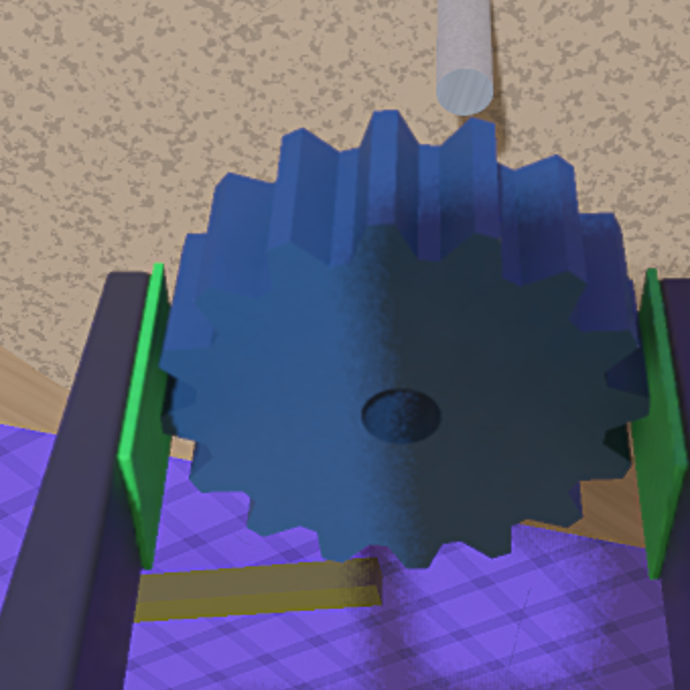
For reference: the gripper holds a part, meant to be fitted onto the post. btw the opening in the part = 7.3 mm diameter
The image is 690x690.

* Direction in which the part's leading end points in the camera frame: [0.05, -0.69, 0.72]
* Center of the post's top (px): (464, 92)
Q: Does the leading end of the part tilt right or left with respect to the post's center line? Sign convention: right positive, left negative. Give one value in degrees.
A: 0
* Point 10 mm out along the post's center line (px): (465, 145)
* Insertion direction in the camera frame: [0.05, -0.72, 0.69]
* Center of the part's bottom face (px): (404, 298)
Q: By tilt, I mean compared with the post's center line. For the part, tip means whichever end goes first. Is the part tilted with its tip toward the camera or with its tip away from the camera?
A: It's tilted 2° with its tip away from the camera.
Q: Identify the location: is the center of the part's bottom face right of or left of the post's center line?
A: Left
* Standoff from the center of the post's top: 35.0 mm
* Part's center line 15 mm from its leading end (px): (401, 407)
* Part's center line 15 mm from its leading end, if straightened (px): (400, 411)
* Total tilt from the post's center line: 2 degrees
